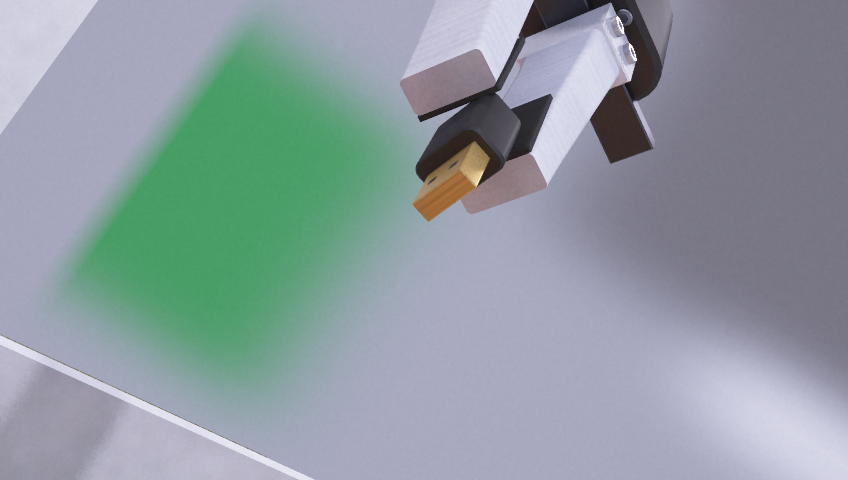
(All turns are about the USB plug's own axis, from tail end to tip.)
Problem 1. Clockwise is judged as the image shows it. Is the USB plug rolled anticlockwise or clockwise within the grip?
anticlockwise
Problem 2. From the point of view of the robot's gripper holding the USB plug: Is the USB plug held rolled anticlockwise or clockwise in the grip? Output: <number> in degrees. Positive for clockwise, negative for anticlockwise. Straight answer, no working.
15
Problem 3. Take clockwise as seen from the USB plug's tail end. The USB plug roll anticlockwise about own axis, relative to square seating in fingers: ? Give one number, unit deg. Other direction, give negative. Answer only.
-15
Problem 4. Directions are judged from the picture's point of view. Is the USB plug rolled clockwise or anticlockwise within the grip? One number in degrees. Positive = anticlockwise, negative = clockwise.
15
